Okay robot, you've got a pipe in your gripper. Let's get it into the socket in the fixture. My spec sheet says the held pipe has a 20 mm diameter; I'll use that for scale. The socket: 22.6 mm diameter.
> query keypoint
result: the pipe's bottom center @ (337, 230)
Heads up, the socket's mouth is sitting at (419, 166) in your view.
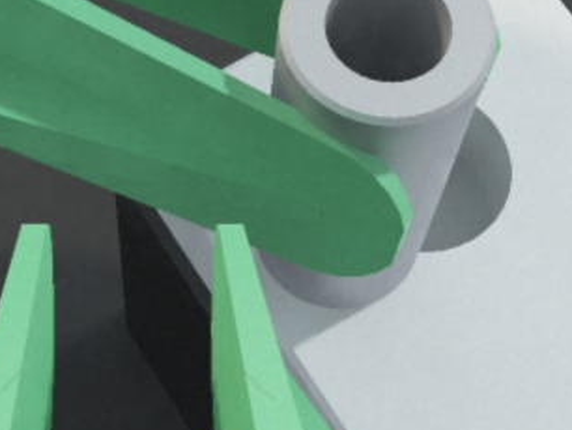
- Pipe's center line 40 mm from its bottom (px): (376, 75)
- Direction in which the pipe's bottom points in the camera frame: [0.02, 0.40, 0.92]
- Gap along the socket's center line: 0.0001 m
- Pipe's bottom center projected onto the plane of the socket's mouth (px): (337, 231)
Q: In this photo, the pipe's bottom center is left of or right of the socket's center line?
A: Left
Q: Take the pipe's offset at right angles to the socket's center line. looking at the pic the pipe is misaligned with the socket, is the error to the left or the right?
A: to the left
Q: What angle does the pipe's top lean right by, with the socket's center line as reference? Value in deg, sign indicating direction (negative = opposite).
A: 0
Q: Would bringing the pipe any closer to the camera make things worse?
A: Yes
